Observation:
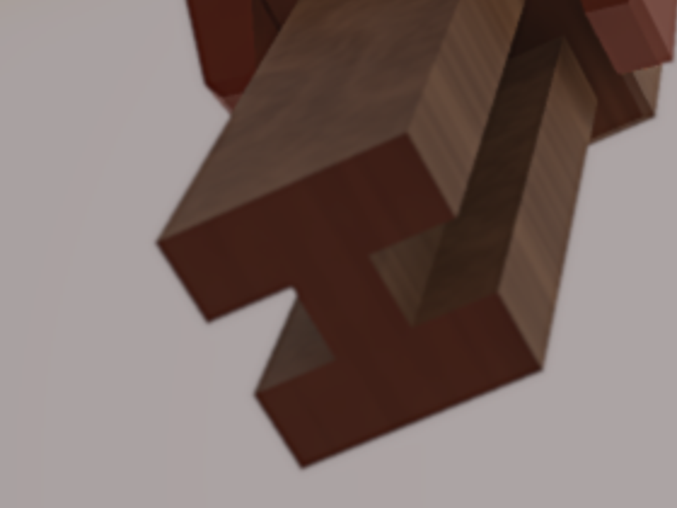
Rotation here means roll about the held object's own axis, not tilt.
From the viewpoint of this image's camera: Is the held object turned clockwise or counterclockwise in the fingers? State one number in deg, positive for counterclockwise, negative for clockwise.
+10
